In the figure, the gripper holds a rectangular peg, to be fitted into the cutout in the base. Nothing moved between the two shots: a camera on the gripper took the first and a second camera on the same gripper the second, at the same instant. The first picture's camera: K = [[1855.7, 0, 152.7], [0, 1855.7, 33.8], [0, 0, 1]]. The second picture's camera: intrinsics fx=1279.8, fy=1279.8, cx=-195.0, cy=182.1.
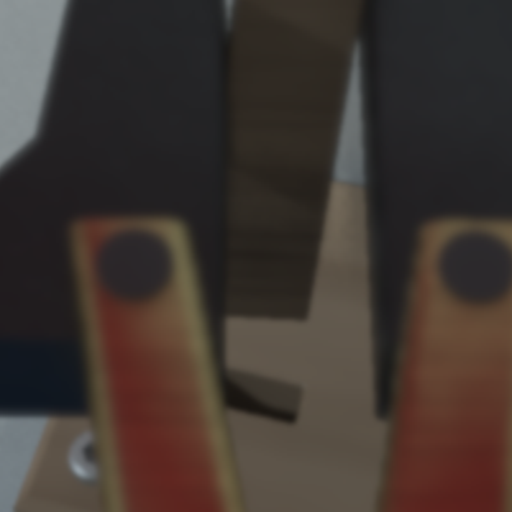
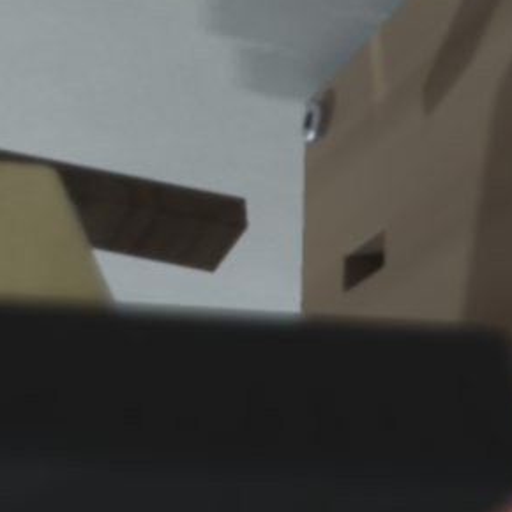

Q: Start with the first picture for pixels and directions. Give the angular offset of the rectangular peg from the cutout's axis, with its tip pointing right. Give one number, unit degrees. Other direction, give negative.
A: -3
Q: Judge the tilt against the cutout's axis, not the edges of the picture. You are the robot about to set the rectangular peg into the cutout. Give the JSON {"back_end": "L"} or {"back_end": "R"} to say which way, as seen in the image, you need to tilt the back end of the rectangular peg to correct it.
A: {"back_end": "L"}
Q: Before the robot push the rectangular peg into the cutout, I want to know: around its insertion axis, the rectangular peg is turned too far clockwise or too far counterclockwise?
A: Too far counterclockwise
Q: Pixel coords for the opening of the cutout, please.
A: [251, 392]
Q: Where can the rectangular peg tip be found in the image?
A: [255, 299]
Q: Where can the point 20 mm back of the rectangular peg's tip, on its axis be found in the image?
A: [277, 138]
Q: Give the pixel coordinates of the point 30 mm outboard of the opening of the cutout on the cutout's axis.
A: [262, 165]
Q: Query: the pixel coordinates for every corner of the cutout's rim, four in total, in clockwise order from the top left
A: [208, 361], [306, 385], [295, 424], [195, 399]
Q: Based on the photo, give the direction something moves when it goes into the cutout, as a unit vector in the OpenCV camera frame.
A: [0.01, 0.69, 0.72]
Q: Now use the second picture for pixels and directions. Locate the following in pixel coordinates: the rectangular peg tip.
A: [228, 236]
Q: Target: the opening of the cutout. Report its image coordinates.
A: [363, 260]
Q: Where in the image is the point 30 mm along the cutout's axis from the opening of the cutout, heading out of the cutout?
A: [59, 206]
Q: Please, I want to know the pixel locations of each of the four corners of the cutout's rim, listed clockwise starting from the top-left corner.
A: [344, 255], [384, 226], [384, 265], [343, 292]
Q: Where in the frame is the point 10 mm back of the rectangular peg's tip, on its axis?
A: [129, 216]
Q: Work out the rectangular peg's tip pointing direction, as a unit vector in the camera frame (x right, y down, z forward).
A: [0.98, 0.20, 0.03]
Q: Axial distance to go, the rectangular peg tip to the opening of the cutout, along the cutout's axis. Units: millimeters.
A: 13 mm
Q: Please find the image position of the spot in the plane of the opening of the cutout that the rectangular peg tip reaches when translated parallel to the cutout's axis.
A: [362, 259]
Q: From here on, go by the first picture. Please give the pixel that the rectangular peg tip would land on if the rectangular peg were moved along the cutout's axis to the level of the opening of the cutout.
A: [250, 391]
